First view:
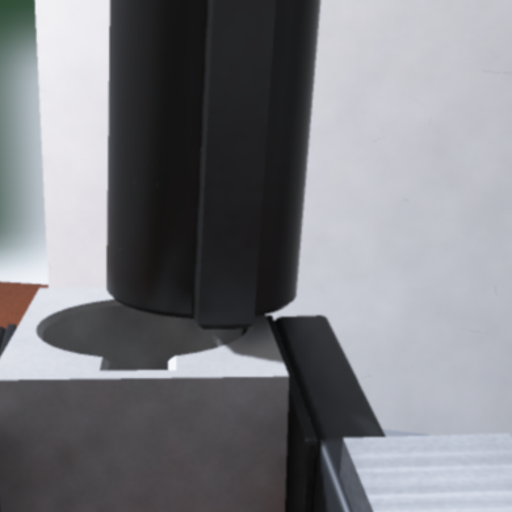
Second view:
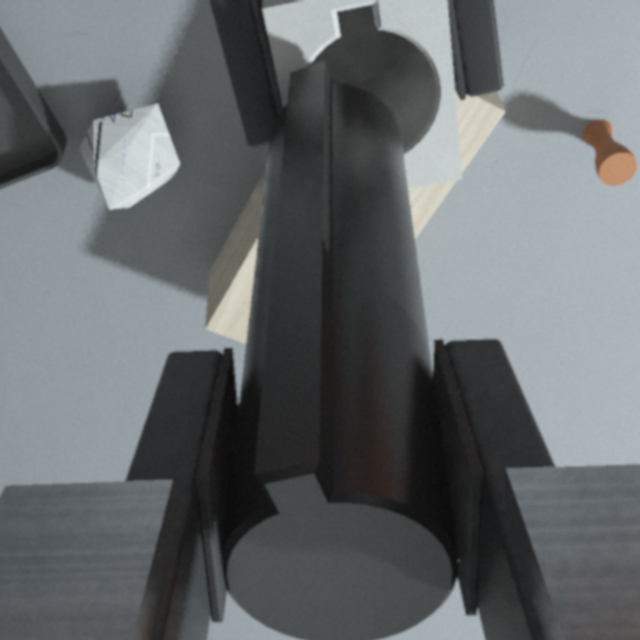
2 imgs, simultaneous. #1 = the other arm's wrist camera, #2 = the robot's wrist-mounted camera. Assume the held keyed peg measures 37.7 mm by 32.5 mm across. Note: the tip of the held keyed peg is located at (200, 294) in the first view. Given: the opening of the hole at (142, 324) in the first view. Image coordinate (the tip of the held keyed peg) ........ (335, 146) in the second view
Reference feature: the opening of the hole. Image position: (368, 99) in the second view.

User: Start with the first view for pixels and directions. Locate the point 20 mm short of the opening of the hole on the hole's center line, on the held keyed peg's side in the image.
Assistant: (138, 202)
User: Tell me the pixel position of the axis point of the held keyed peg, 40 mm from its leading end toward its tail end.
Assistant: (211, 49)
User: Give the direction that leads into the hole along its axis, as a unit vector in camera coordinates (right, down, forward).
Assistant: [0.03, 0.95, 0.32]
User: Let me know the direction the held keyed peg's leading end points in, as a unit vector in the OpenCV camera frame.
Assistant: [-0.02, 0.95, 0.32]
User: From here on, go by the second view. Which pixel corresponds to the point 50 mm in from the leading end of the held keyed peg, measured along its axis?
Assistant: (336, 256)
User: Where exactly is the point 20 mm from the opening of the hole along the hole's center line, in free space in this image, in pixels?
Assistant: (375, 135)
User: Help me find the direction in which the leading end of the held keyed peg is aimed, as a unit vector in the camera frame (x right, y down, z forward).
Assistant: [0.03, -0.64, 0.77]
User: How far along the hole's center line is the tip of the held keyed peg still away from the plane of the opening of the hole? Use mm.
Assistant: 2.4 mm
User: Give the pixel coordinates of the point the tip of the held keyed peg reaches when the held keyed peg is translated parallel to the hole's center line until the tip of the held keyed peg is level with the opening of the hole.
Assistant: (334, 141)
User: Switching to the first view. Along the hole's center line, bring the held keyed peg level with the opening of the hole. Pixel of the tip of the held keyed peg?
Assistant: (200, 308)
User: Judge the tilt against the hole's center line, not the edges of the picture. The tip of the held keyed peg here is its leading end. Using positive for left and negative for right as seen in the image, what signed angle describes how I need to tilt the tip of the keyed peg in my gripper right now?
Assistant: -3°
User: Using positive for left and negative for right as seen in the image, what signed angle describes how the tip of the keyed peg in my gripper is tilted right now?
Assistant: 3°
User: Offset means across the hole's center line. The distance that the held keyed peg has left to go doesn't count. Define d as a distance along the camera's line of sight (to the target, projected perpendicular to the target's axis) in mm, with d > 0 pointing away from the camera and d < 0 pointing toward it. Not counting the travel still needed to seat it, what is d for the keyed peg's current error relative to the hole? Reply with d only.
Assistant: 9.2
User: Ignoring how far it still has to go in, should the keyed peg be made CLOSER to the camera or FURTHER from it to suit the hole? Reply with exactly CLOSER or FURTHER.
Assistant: CLOSER
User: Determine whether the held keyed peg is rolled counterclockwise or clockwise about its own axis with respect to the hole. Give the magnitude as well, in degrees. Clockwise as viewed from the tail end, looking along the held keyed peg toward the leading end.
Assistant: Counterclockwise, 8°
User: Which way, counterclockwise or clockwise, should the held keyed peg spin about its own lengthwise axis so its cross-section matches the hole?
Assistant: Clockwise
